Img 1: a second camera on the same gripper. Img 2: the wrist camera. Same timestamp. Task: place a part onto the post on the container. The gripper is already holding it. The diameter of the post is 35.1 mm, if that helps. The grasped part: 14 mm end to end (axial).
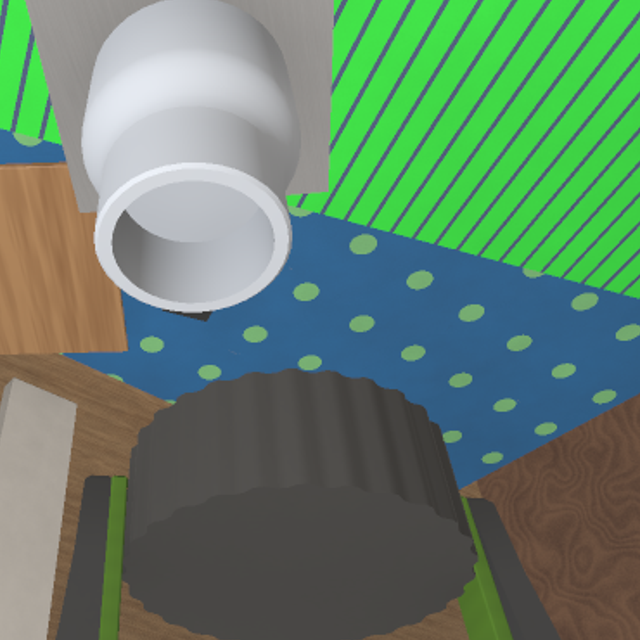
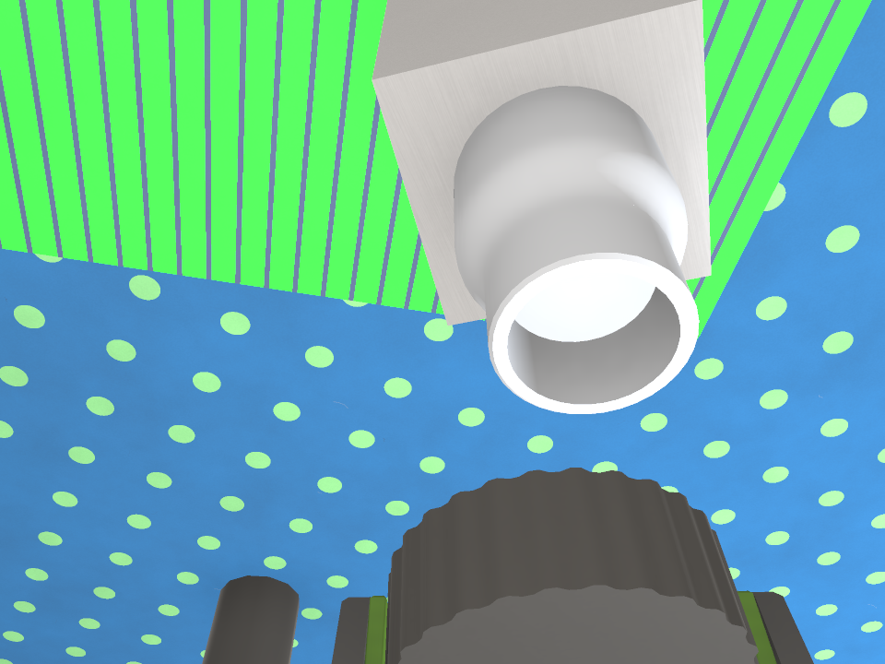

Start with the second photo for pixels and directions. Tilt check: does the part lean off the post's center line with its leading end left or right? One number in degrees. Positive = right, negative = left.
-1.2
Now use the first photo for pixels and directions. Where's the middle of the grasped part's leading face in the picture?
[285, 468]
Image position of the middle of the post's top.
[193, 246]
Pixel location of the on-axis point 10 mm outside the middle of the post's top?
[193, 286]
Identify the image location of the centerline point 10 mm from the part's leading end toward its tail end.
[292, 541]
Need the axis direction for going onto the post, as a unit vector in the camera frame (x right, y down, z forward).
[0.00, -0.65, 0.76]
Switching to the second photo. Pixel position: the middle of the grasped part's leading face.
[552, 576]
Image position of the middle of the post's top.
[593, 342]
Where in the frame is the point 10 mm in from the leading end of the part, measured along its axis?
[564, 653]
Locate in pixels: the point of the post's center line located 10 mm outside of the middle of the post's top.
[602, 383]
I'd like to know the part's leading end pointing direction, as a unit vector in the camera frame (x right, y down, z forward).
[-0.02, -0.63, 0.78]
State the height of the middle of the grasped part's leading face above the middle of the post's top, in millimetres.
43.8 mm
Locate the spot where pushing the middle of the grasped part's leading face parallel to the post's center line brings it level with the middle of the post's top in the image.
[524, 349]
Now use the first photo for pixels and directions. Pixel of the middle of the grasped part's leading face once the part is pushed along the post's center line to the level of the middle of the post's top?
[258, 247]
